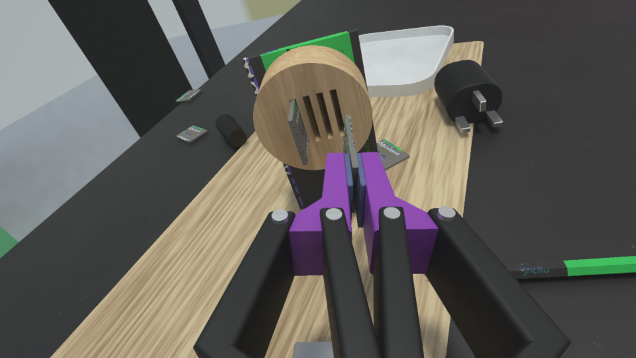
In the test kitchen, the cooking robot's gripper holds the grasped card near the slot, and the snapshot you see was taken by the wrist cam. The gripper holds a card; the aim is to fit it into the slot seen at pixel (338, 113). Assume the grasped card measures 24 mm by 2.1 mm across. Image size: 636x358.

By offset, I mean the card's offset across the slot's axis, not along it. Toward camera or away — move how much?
1 mm toward the camera.
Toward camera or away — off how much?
1 mm away from the camera.
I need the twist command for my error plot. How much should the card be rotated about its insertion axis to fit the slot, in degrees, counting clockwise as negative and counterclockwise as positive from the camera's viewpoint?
12.4°
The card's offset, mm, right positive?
2 mm
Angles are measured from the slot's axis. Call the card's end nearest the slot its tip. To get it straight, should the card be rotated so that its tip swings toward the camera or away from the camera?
Away from the camera
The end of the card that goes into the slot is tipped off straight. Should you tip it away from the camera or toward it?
away
